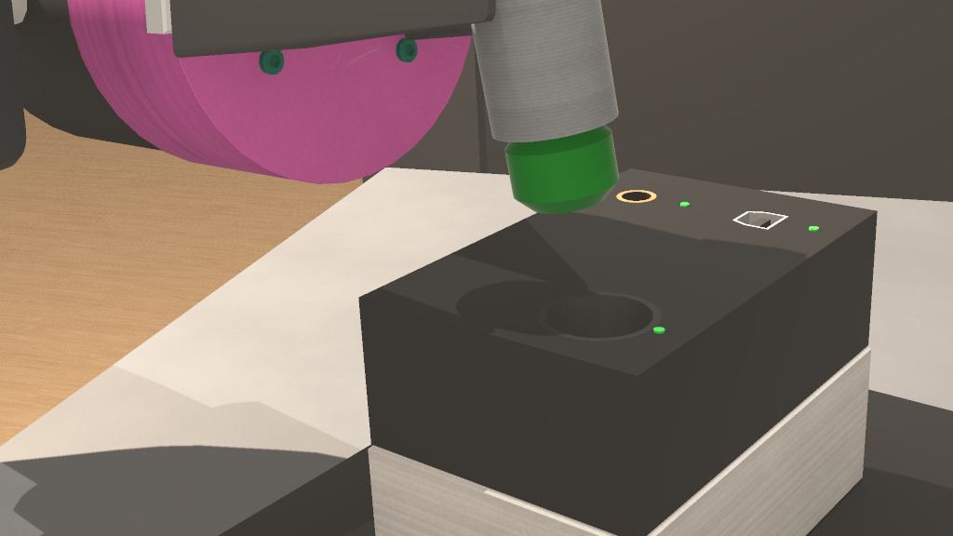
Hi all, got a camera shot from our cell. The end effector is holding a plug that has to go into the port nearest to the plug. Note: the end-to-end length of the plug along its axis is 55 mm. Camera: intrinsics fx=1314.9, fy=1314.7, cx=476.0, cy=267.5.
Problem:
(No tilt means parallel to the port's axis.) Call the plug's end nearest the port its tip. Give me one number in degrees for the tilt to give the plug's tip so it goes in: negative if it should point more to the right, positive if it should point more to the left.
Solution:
+8.4°
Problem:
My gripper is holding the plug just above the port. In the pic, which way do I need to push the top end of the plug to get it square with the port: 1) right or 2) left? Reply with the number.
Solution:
1
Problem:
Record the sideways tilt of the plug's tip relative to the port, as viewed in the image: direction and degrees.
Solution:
Right, 8.4°
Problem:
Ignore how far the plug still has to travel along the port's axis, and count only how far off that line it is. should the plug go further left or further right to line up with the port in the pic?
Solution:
further right
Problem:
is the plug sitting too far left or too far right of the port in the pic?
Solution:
too far left
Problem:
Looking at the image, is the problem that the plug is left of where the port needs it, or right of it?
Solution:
It's left of it.
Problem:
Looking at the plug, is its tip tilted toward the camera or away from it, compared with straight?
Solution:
toward
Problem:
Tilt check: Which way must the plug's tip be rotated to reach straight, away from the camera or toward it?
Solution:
The tip must be rotated 2.7° away from the camera.
